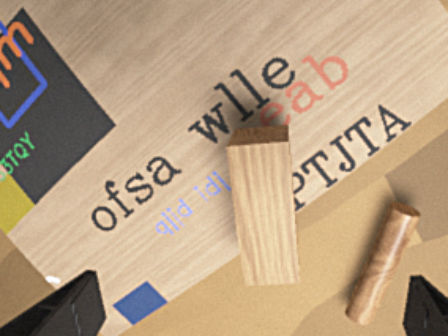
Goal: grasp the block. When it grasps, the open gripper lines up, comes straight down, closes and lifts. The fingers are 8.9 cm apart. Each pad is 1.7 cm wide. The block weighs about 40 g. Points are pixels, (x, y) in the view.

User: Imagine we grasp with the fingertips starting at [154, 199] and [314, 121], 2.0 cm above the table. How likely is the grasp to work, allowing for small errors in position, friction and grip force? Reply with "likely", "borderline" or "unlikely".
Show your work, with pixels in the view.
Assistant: Way in: clear.
The fingers overlap it by 1.4 cm from their tips.
Width at the pads: 2.9 cm
Once gripped, the pads press on it about 5° from head-on.
Weight: about 40 g
Center of mass: [266, 205], 3.0 cm horizontally from the middle of where it's gripped
The pads can hold that.
Answer: likely
